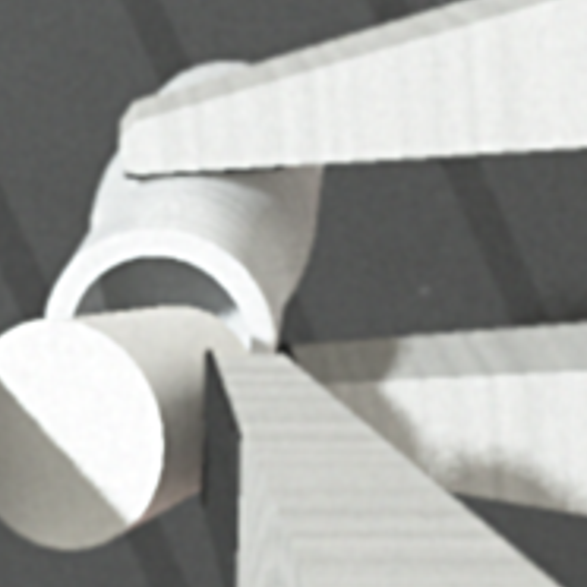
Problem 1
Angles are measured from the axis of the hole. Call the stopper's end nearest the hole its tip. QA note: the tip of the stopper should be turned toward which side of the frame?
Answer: Left

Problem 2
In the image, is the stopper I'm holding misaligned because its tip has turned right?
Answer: Yes

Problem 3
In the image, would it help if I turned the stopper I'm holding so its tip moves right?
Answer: No

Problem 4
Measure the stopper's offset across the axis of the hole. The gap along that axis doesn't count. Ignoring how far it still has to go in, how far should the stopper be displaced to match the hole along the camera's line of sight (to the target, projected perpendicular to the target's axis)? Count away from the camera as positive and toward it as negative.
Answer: -1.0 mm

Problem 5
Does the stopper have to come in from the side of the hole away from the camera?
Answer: Yes

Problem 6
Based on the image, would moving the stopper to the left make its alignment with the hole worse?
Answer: No

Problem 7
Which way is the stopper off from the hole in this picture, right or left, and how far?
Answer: Right, 3.6 mm

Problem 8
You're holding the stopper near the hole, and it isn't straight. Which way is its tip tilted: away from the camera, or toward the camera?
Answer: away
